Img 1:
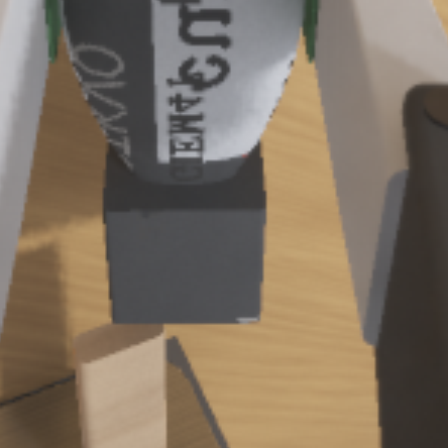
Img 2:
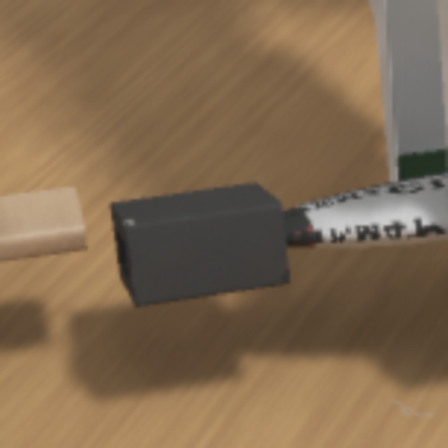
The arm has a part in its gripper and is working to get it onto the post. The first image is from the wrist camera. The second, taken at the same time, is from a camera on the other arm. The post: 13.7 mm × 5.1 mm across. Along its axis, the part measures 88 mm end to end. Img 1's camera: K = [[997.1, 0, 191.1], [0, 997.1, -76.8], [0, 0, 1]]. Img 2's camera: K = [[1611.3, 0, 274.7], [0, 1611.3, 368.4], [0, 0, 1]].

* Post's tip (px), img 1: (118, 335)
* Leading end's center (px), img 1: (186, 286)
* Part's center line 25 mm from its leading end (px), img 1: (184, 170)
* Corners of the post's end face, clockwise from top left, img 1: (69, 337), (155, 305), (167, 333), (80, 366)
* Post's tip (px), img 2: (81, 217)
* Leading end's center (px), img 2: (122, 253)
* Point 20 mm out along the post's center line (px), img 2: (201, 201)
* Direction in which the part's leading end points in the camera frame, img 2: [-0.97, 0.16, -0.17]
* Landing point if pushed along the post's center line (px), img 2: (90, 258)
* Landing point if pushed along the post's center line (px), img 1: (185, 307)

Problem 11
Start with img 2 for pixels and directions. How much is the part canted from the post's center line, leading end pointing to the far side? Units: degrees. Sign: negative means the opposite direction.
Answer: 0

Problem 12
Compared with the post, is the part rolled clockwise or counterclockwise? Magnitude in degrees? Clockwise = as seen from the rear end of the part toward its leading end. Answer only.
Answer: Clockwise, 23°

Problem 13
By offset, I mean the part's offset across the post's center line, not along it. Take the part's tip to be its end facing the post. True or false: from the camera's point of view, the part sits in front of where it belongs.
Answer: True

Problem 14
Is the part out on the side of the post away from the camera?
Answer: No

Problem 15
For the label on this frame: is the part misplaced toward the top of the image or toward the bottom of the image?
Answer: Bottom

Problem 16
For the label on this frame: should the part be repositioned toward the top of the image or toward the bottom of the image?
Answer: Top

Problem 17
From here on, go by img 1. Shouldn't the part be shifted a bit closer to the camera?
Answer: Yes

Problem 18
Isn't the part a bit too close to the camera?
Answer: No
